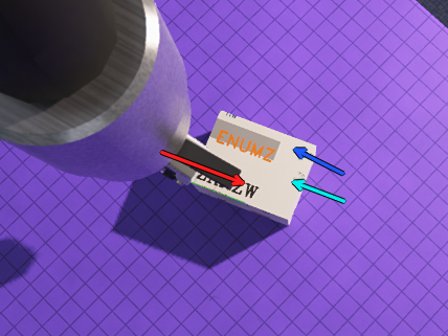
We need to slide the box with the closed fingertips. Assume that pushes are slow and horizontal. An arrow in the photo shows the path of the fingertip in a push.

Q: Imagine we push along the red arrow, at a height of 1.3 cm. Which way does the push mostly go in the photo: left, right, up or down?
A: right

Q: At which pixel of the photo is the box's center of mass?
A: (255, 169)

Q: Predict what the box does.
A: It slides, and turns counterclockwise by about 20° (seen from above).
